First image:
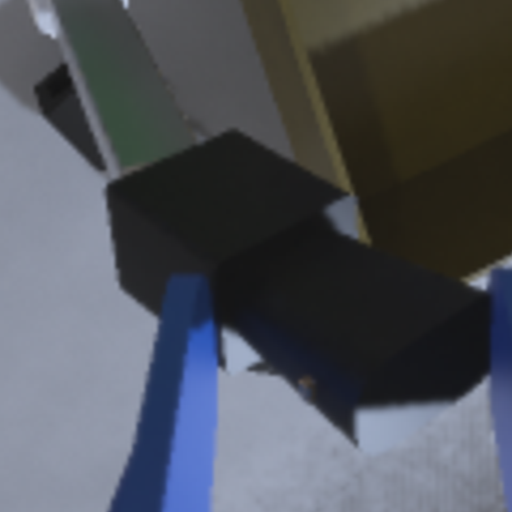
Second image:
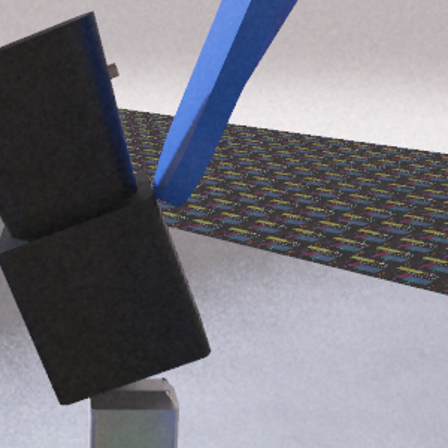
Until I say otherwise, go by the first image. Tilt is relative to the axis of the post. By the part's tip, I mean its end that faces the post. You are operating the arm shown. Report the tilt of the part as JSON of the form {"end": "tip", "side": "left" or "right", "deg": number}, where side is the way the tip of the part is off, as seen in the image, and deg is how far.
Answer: {"end": "tip", "side": "left", "deg": 21}

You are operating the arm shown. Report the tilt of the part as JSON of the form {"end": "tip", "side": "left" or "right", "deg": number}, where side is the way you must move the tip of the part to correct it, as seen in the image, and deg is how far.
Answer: {"end": "tip", "side": "right", "deg": 21}

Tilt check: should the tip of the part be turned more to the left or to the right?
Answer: right

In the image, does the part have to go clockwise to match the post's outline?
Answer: No.

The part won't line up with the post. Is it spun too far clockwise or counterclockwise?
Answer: It's spun 2° too far clockwise.

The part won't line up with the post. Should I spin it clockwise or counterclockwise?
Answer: Spin it 2° counterclockwise.
